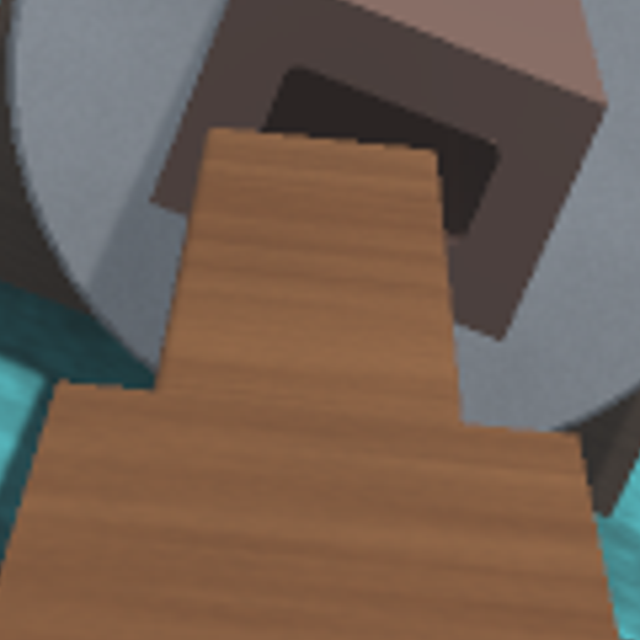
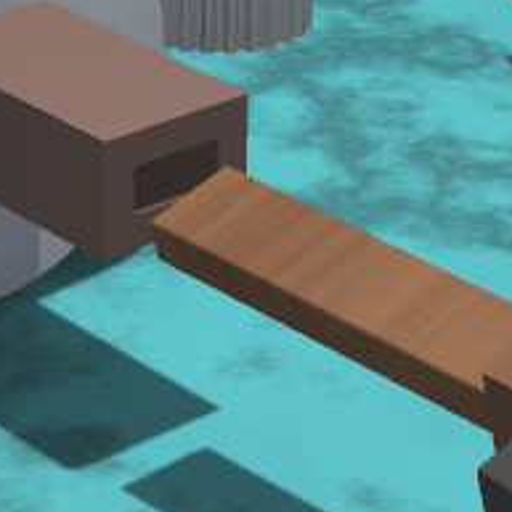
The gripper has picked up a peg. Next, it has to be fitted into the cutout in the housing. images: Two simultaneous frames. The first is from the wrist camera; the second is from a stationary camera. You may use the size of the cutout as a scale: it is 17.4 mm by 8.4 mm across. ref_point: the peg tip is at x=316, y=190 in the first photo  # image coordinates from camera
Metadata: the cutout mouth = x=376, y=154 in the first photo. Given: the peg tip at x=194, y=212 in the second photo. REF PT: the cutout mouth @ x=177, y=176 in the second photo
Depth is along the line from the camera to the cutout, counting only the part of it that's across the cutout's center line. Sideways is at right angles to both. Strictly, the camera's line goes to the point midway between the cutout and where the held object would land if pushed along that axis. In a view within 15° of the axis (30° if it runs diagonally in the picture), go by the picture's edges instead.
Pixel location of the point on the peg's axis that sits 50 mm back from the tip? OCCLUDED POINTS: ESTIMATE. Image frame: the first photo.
x=301, y=461
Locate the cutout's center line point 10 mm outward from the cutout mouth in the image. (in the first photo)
x=373, y=190
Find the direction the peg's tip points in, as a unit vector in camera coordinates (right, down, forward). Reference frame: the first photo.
[0.01, -0.32, 0.95]
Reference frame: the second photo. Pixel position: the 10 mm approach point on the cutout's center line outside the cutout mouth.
x=219, y=197
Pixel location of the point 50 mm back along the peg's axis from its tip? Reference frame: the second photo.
x=433, y=332
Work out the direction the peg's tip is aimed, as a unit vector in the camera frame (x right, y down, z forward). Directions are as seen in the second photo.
[-0.72, -0.25, 0.65]
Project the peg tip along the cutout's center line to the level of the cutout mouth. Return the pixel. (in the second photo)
x=158, y=194
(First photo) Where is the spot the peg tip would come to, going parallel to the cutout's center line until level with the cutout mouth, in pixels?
x=321, y=161
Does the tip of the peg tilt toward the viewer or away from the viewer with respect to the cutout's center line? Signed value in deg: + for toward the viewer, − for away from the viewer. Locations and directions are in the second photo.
2
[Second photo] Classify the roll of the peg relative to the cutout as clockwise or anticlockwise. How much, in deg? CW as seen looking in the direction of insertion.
Anticlockwise, 16°
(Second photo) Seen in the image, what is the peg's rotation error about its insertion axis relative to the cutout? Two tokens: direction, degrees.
anticlockwise 16
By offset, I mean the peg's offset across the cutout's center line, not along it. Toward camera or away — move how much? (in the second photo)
1.7 mm away from the camera.
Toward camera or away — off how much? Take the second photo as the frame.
1.7 mm toward the camera.
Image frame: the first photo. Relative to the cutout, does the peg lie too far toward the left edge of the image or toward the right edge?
It lies too far toward the left edge.
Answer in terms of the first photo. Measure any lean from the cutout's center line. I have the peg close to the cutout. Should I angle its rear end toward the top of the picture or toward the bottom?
Top
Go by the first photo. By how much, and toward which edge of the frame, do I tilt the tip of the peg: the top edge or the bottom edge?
2° toward the bottom edge
